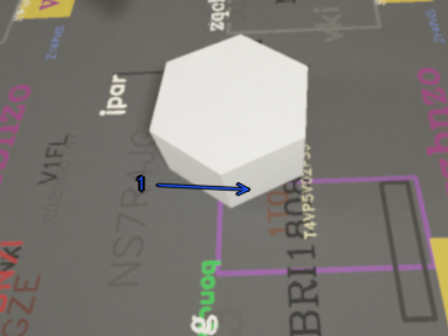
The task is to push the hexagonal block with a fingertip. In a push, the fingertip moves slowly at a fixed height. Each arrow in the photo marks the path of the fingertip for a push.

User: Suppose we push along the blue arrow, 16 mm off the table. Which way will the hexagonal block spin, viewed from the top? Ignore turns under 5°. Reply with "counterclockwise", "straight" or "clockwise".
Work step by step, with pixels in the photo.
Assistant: The push goes from (157, 185) to (247, 189).
In the photo, it goes mostly right.
The center of mass is at (235, 119).
The push's line passes below the center of mass.
Pushing right, below the center of mass, turns it counterclockwise.
Answer: counterclockwise
